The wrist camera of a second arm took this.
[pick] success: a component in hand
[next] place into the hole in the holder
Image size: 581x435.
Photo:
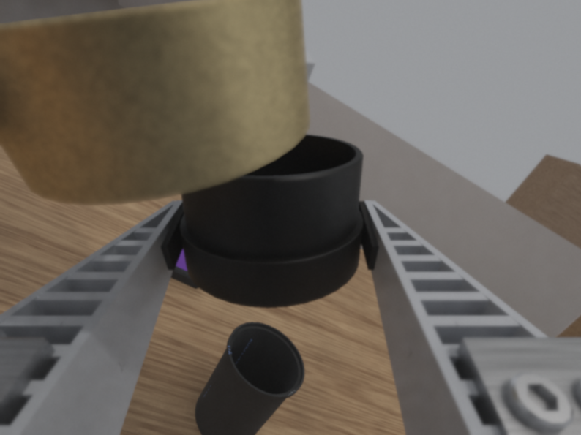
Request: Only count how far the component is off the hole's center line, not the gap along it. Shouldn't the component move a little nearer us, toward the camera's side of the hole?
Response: No
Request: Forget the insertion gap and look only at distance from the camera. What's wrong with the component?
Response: Too close to the camera.
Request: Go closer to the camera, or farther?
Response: Farther.
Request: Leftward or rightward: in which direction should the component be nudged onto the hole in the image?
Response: Rightward
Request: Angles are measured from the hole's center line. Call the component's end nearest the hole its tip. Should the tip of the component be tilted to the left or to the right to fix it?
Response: The tip should be tilted to the left.
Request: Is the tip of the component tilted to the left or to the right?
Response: The tip is tilted to the right.
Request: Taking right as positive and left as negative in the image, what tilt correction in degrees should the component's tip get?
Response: -7°
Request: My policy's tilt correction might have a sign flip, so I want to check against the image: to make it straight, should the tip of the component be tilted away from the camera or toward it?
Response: The tip should be tilted toward the camera.
